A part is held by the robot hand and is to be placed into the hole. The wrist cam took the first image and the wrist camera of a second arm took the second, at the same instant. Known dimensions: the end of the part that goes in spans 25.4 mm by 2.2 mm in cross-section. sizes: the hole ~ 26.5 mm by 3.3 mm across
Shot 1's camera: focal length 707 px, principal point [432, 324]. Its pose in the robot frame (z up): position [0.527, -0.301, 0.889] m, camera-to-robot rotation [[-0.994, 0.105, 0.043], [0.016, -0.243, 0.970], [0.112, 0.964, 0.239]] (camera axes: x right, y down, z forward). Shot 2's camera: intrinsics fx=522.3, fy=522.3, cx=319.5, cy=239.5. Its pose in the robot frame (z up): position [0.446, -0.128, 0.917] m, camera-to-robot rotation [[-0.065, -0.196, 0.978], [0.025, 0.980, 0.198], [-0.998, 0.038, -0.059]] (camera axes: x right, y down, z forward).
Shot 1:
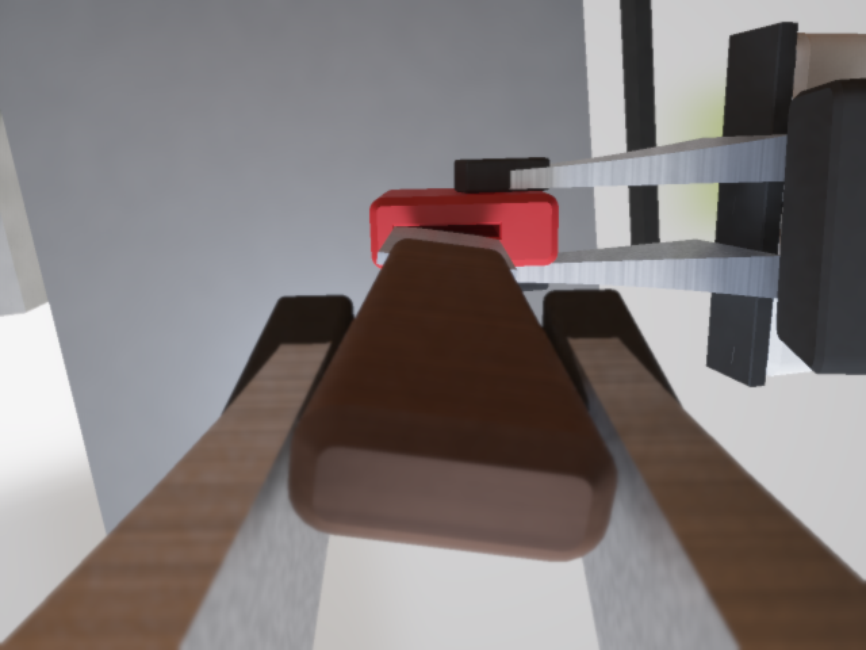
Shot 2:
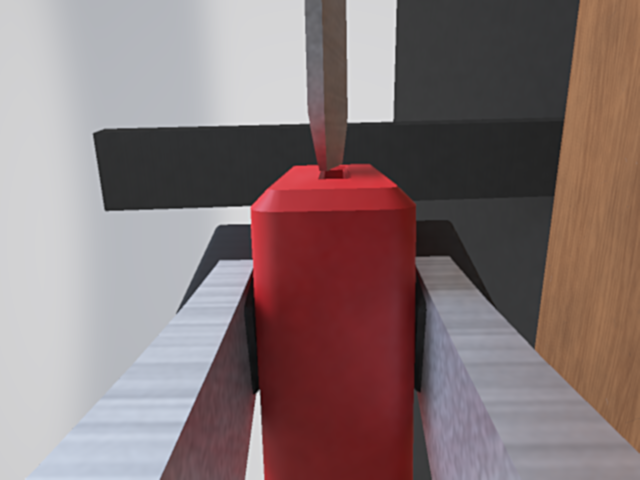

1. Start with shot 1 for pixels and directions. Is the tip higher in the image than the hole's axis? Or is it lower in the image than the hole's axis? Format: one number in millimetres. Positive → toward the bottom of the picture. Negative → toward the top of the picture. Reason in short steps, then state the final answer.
Tip at [446, 233], hole at [447, 231]
Gap along the axis ≈ 0.6 mm
Pushed straight in, it lands at [446, 233]
Its miss has a component of 1.7 px toward the bottom of the picture
Scale that way ≈ 3.97 px/mm
Offset = 1.7 / 3.97 = 0.4 mm
Final answer: 0.4
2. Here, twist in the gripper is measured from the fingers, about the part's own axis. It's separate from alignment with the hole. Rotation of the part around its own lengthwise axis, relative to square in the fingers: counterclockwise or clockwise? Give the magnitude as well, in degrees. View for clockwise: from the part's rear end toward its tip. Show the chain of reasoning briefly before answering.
Across its tip, its midline runs from [414, 229] to [478, 238]
Square in the fingers, that would run from [414, 234] to [478, 233]
So it's rolled about 9° clockwise
Final answer: 9 degrees clockwise
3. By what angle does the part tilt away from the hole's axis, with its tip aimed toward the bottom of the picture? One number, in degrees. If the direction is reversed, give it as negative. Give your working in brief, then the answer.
Tip at [446, 233]
50 mm back along its center line: [447, 265]
If it were straight, that would be at [447, 265]
The difference has a component of 0.0 px toward the top of the picture
At about 5.42 px/mm, that's 0.0 / 5.42 = 0.0 mm
Its rear end leans asin(0.0 / 50) = 0° that way
Final answer: 0
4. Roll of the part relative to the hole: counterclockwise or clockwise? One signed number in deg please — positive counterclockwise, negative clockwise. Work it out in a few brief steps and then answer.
Across its tip, its midline runs from [414, 229] to [478, 238]
Matched to the hole, that would run from [414, 234] to [478, 233]
So it's rolled about 9° clockwise
Final answer: -9
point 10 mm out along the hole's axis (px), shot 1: [447, 236]
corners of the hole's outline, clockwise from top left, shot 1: [394, 226], [499, 224], [499, 237], [395, 239]
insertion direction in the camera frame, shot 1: [0.02, -0.24, 0.97]
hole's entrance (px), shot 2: [334, 171]
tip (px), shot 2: [331, 167]
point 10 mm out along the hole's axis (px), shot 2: [333, 105]
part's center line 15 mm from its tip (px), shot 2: [329, 67]
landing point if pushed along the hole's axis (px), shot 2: [331, 171]
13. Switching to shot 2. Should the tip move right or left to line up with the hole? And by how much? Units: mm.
0.4 mm right
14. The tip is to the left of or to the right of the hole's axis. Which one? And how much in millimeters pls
0.4 mm left
